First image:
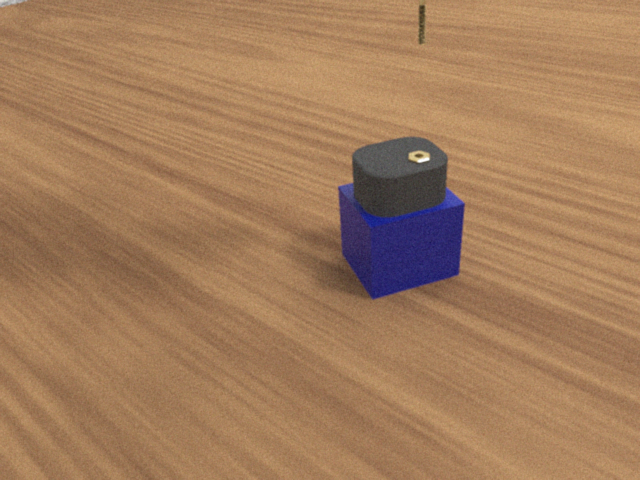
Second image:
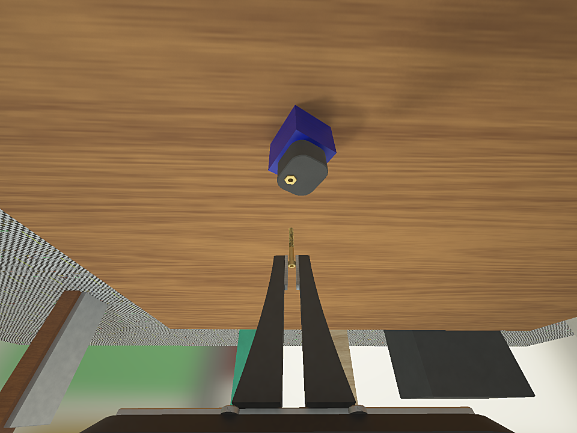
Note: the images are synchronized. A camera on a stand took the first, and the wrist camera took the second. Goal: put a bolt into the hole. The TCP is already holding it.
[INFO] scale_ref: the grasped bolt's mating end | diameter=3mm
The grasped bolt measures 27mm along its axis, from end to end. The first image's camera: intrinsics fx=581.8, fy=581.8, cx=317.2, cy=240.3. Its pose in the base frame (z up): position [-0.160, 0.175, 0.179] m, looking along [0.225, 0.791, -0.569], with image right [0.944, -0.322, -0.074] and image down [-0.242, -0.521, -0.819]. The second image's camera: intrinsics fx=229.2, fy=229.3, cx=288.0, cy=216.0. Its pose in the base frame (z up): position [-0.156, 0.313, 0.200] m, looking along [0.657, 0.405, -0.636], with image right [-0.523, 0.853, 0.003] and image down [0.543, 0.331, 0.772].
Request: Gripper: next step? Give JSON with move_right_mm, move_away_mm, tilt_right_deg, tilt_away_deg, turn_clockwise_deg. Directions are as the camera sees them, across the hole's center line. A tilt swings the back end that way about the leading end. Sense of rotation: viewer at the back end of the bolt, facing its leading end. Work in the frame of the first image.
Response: {"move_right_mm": 0.2, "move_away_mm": 0.4, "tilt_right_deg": 0, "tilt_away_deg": 0, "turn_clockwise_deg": 0}
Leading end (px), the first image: (421, 43)
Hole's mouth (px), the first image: (419, 155)
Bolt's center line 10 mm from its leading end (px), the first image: (422, 16)
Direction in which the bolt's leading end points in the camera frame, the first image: [0.08, 0.82, 0.57]
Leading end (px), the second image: (291, 228)
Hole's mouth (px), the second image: (290, 180)
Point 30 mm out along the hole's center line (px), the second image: (290, 208)
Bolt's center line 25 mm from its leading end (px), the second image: (291, 262)
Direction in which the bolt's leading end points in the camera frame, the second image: [-0.01, -0.77, 0.64]
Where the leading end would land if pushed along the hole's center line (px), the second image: (290, 179)
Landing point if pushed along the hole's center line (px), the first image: (418, 156)
